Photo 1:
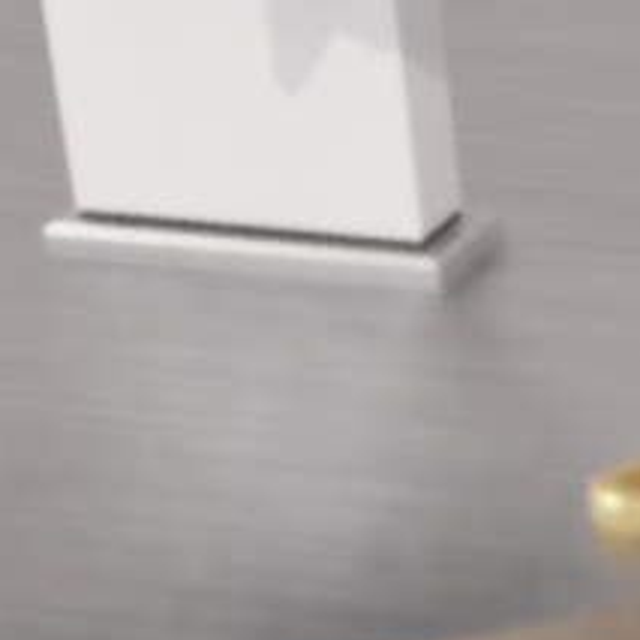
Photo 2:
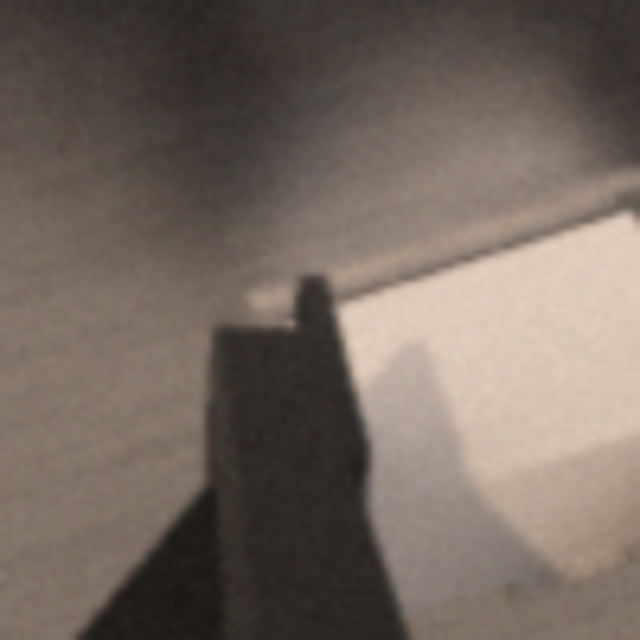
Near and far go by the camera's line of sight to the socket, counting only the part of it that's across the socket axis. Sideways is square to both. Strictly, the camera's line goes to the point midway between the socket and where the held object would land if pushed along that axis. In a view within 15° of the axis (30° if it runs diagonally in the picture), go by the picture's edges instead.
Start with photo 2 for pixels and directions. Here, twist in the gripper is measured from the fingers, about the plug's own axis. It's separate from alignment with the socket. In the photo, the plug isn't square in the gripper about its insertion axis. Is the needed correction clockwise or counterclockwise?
Clockwise

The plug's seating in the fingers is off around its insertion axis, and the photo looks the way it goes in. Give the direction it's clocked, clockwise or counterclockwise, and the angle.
counterclockwise, 21°

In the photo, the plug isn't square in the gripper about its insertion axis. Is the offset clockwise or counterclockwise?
Counterclockwise
